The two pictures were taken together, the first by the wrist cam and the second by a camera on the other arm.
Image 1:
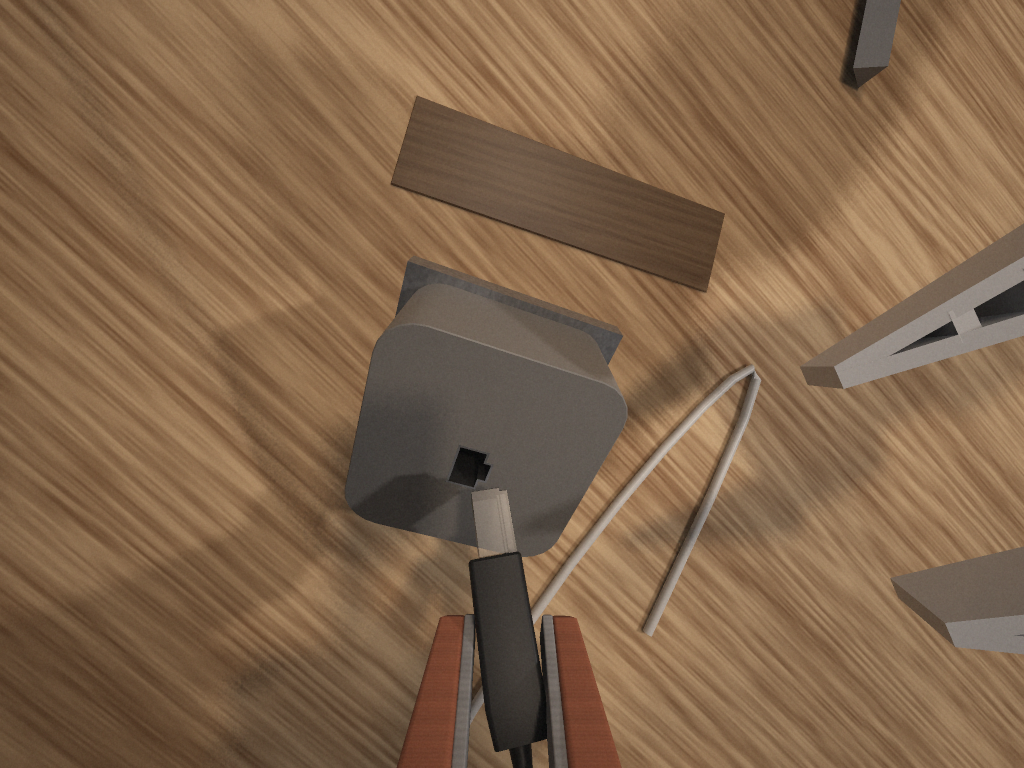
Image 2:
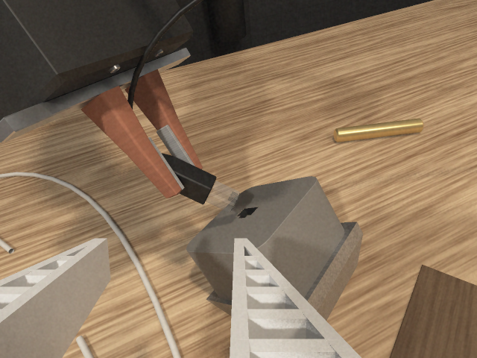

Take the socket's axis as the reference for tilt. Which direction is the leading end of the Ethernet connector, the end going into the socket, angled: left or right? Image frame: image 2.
right
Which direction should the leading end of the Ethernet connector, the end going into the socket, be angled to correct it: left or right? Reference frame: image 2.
left
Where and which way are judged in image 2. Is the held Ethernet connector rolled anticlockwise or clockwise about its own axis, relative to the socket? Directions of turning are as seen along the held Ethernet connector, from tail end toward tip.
Anticlockwise
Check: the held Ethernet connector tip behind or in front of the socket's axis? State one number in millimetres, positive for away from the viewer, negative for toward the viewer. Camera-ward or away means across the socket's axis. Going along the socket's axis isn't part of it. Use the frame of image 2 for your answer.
-4.1
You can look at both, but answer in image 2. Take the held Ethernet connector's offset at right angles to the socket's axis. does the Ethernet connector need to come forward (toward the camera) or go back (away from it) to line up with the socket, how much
back, 4.1 mm
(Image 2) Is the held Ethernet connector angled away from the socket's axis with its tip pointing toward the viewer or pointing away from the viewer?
Toward
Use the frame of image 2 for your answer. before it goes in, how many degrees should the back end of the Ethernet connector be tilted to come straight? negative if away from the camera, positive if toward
+11°
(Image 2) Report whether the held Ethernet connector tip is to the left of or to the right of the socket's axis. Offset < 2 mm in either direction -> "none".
Left
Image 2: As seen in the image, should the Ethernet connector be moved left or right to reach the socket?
Right
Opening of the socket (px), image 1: (467, 467)
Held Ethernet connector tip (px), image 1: (484, 494)
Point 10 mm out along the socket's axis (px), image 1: (463, 494)
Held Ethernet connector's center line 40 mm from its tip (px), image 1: (512, 689)
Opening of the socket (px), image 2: (247, 211)
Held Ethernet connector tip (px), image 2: (234, 202)
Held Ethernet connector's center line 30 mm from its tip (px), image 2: (185, 179)
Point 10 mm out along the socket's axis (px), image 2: (238, 197)
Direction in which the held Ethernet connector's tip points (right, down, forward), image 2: [0.90, 0.43, 0.07]
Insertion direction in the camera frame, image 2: [0.50, 0.83, 0.26]
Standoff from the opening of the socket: 10.0 mm
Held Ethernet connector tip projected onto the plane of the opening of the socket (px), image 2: (243, 217)
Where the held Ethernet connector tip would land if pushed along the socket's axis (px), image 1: (486, 468)
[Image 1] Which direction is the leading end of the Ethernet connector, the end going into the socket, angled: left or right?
left
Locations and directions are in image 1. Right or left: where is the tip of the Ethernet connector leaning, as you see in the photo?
left
